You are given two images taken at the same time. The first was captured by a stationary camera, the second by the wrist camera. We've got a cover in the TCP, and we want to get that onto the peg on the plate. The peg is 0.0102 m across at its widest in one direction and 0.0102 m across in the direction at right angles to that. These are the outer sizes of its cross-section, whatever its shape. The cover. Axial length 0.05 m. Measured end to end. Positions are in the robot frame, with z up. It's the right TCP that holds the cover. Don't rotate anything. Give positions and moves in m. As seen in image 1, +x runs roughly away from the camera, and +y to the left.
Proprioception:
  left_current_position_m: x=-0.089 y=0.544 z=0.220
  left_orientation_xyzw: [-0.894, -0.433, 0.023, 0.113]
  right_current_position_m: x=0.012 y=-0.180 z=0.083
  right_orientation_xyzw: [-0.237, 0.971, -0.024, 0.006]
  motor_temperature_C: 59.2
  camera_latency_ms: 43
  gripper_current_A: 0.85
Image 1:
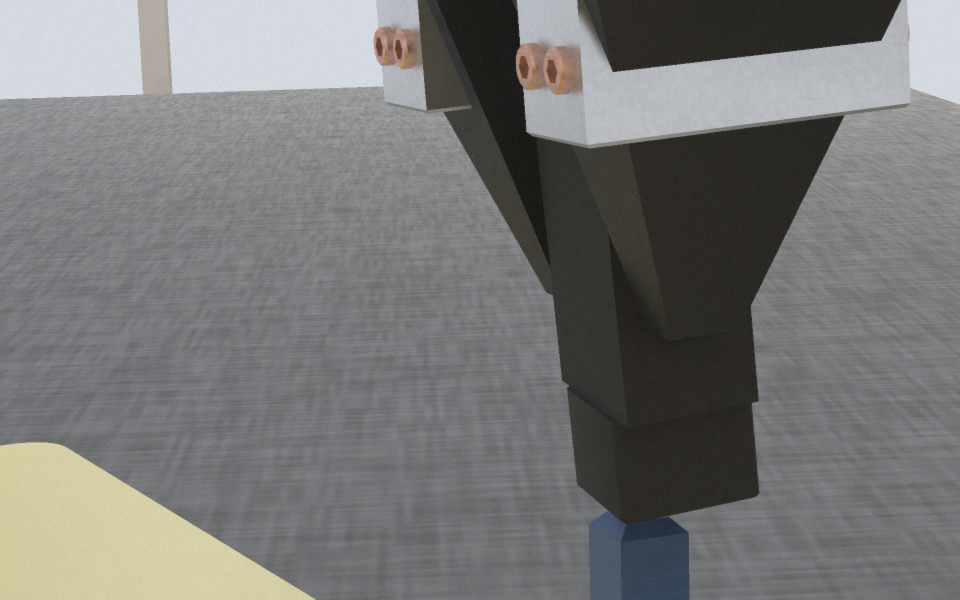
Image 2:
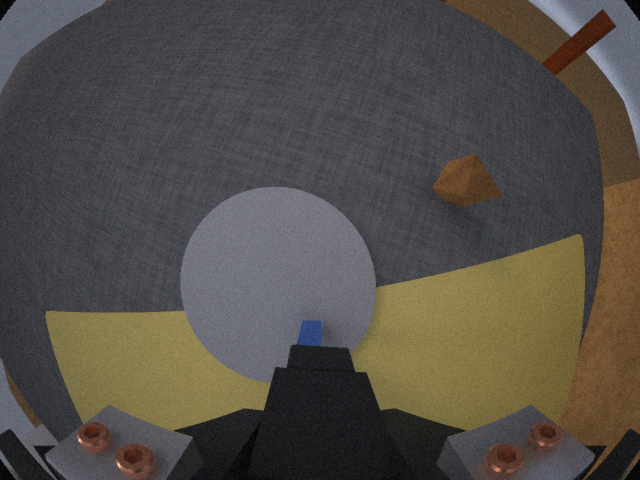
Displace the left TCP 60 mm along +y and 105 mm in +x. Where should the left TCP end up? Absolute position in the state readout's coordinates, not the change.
x=0.016 y=0.604 z=0.220
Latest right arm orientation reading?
[-0.237, 0.971, -0.024, 0.006]
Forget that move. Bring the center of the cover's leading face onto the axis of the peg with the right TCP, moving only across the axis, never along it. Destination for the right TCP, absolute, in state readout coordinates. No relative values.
x=0.014 y=-0.176 z=0.083
